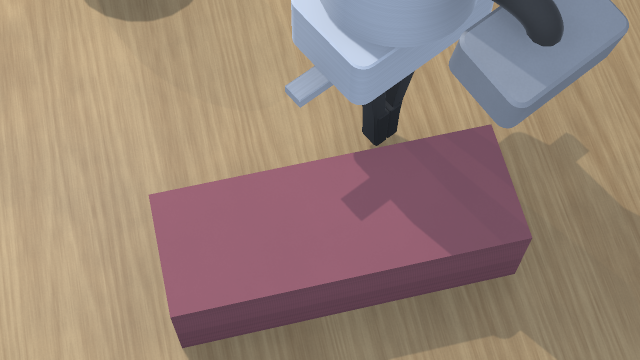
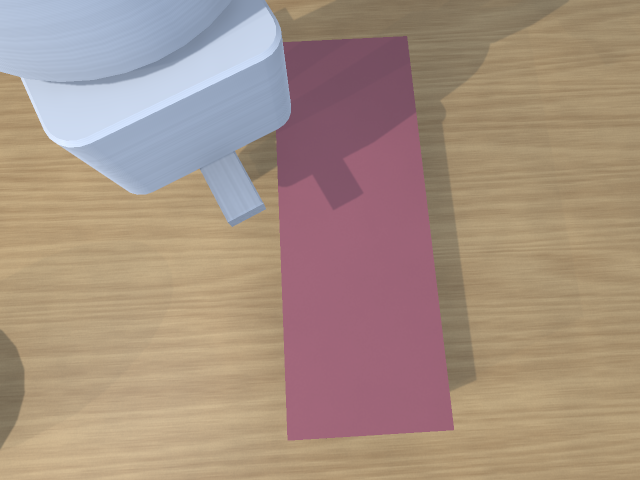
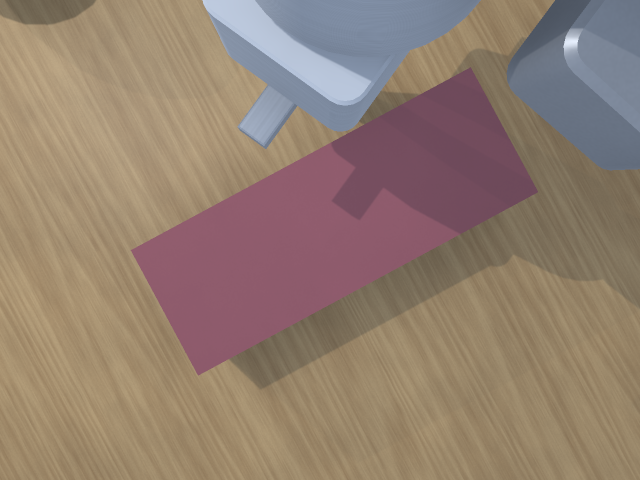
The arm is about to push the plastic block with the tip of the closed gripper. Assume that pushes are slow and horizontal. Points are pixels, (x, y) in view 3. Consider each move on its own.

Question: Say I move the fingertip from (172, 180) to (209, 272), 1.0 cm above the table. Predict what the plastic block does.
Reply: It slides, and turns counterclockwise by about 15° (seen from above).

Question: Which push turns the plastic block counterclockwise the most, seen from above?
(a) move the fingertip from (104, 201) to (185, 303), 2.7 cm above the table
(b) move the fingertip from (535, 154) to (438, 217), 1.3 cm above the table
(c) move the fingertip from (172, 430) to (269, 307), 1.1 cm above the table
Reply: (a)

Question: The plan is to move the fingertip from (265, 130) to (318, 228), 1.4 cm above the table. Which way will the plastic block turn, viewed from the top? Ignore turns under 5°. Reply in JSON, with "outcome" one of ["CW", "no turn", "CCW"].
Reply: {"outcome": "CCW"}
